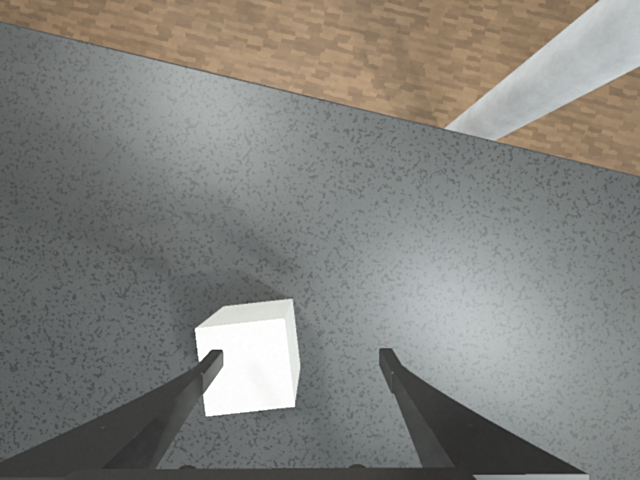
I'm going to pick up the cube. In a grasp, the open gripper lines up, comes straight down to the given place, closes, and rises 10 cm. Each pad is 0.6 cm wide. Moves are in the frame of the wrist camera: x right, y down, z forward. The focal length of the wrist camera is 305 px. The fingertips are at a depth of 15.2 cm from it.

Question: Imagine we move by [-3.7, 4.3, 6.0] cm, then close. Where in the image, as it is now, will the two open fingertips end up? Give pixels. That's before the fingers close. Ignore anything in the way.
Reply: [198, 387] and [309, 386]

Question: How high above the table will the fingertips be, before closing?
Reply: 2.1 cm

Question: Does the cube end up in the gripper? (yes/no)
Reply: no

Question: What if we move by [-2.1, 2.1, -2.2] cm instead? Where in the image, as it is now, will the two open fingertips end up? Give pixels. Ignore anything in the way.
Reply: [158, 426] and [339, 425]

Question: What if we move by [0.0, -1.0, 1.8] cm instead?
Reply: [234, 328] and [372, 327]

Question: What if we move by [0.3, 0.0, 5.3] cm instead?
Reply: [254, 327] and [368, 326]

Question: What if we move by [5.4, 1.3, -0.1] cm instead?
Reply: [333, 384] and [488, 383]

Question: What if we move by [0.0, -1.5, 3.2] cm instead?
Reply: [240, 311] and [368, 310]

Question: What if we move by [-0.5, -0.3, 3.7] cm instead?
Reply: [234, 329] and [358, 329]

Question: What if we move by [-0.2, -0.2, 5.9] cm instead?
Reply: [247, 321] and [359, 320]

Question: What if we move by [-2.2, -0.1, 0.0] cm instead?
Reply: [179, 356] and [334, 355]
